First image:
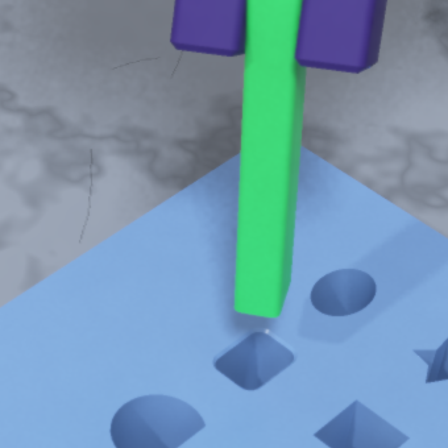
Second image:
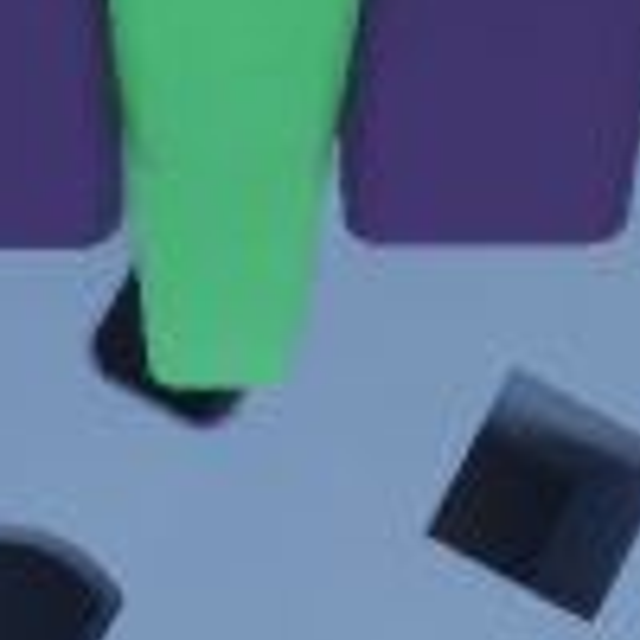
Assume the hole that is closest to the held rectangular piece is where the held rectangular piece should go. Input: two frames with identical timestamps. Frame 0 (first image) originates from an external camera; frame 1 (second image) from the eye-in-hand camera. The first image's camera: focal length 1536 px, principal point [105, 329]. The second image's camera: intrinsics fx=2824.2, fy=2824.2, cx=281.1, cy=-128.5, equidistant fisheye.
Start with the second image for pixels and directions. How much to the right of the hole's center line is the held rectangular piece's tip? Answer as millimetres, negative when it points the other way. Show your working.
Tip at [221, 281], hole at [201, 302]
Gap along the axis ≈ 14.9 mm
Pushed straight in, it lands at [194, 317]
Its miss has a component of 6.4 px to the left
Scale that way ≈ 19.08 px/mm
Offset = 6.4 / 19.08 = 0.3 mm
Final answer: -0.3
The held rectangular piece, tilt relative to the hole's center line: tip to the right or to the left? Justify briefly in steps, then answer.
Tip at [221, 281]
30 mm back along its center line: [225, 117]
If it were straight, that would be at [296, 177]
The difference has a component of 70.7 px to the left
At about 27.08 px/mm, that's 70.7 / 27.08 = 2.6 mm
Its top leans asin(2.6 / 30) = 5° that way, so its tip points to the right
Final answer: Right
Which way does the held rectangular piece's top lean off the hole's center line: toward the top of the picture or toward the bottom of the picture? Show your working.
Tip at [221, 281]
30 mm back along its center line: [225, 117]
If it were straight, that would be at [296, 177]
The difference has a component of 60.3 px toward the top of the picture
At about 26.77 px/mm, that's 60.3 / 26.77 = 2.3 mm
Its top leans asin(2.3 / 30) = 4° that way, so its tip points toward the bottom of the picture
Final answer: Up
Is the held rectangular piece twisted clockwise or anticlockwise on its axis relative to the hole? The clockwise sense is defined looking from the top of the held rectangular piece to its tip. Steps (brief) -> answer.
Across its tip, its midline runs from [148, 282] to [294, 280]
Matched to the hole, that would run from [157, 247] to [285, 315]
So it's rolled about 29° anticlockwise
Final answer: Anticlockwise
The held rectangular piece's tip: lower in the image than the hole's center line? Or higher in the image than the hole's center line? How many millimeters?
Lower, 0.8 mm
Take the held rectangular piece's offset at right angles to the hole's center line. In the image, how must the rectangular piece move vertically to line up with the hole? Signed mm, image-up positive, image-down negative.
+0.8 mm
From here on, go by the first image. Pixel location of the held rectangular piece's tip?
[262, 293]
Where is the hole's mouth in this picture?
[255, 358]
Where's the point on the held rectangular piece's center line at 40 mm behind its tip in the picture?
[276, 57]
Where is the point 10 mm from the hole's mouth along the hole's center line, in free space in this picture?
[262, 313]
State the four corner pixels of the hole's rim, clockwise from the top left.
[210, 362], [259, 326], [299, 354], [250, 392]
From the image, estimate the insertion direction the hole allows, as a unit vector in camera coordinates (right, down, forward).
[-0.04, 0.69, 0.73]
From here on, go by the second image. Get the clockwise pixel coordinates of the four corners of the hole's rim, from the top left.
[184, 170], [321, 247], [218, 435], [79, 357]
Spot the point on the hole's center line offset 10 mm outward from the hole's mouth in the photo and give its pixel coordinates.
[218, 277]
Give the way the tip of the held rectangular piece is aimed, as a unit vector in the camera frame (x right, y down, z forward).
[-0.03, 0.34, 0.94]
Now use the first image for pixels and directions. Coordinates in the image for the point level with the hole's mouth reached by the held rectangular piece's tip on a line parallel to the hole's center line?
[251, 361]
